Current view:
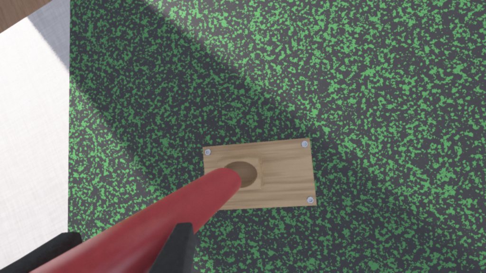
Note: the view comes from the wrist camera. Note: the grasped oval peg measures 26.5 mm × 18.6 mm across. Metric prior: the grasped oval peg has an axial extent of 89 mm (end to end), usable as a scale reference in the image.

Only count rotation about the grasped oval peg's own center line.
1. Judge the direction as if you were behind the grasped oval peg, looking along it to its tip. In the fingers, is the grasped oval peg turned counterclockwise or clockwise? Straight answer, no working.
counterclockwise
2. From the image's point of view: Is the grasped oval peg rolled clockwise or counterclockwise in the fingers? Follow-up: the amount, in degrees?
counterclockwise, 12.7°
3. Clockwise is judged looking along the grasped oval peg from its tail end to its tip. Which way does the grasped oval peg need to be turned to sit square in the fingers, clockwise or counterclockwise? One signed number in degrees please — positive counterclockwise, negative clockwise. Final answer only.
-12.7
